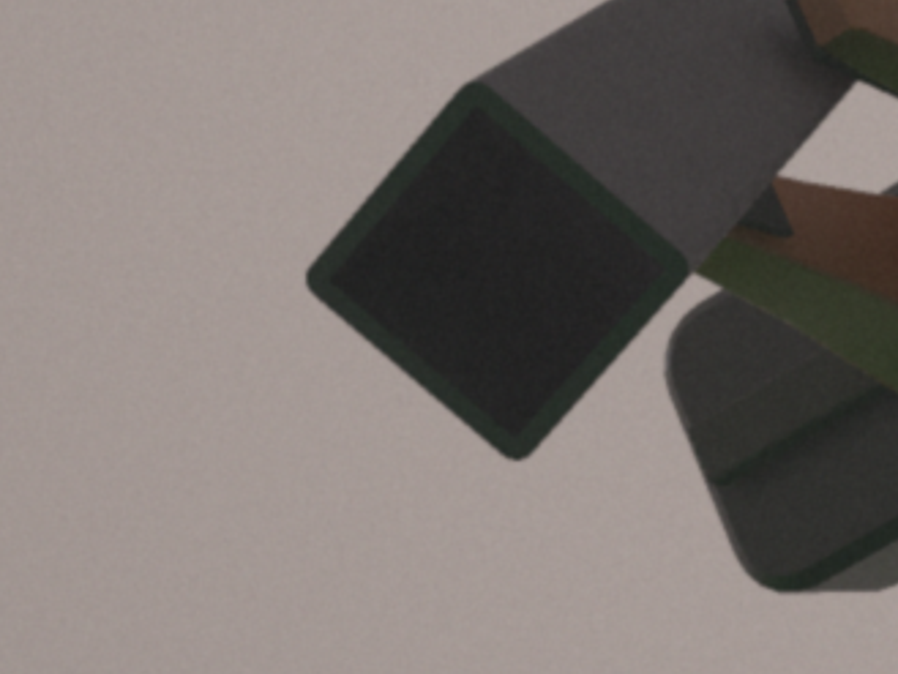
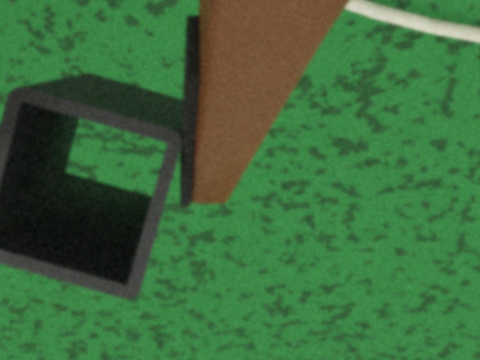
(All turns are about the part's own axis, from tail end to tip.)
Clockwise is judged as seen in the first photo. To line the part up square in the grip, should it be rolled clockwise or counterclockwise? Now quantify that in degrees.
clockwise, 16°

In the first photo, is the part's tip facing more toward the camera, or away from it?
toward

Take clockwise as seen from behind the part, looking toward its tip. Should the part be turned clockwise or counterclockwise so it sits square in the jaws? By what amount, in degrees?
counterclockwise, 16°

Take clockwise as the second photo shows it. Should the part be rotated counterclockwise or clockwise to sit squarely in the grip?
counterclockwise

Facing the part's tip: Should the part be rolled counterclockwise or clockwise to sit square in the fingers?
clockwise
